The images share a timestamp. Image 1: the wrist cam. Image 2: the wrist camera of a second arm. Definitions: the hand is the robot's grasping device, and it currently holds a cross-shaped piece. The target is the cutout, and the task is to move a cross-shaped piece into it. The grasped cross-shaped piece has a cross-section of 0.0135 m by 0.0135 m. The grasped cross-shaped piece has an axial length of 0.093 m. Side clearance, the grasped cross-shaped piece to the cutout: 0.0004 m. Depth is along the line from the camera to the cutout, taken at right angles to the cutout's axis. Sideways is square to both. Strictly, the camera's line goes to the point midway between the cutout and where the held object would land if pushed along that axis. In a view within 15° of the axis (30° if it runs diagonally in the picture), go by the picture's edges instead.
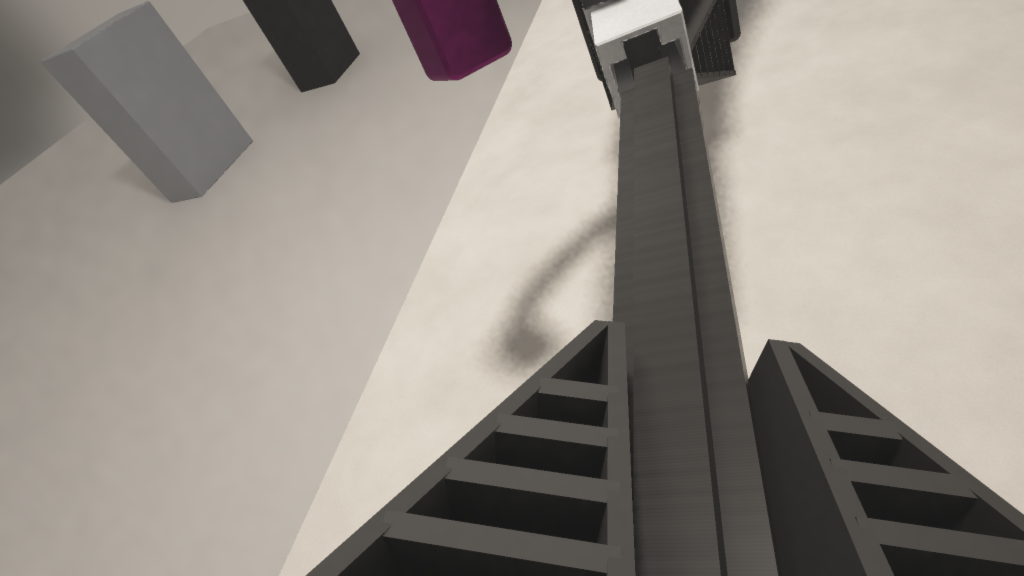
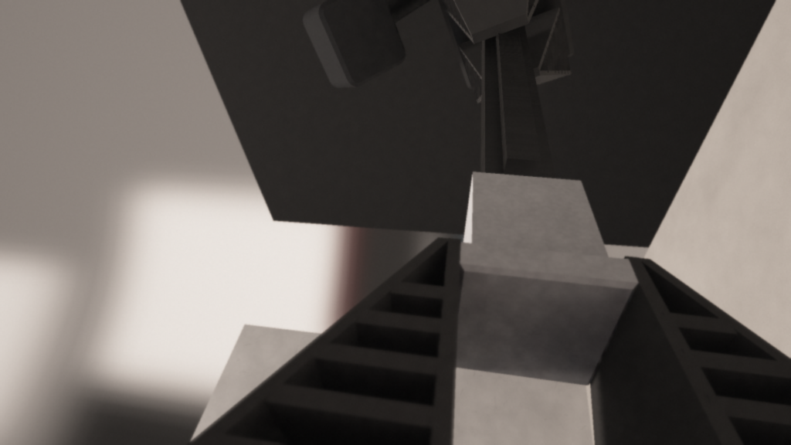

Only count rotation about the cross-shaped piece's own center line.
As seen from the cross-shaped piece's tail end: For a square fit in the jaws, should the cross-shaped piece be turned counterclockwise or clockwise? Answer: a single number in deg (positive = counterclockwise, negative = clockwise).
-24
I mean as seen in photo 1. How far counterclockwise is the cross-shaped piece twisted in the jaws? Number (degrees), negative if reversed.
+24
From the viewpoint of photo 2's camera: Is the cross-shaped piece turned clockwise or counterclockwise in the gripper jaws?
Clockwise
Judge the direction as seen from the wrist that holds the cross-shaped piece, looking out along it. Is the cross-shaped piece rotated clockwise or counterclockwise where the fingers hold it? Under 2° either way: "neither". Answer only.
Counterclockwise
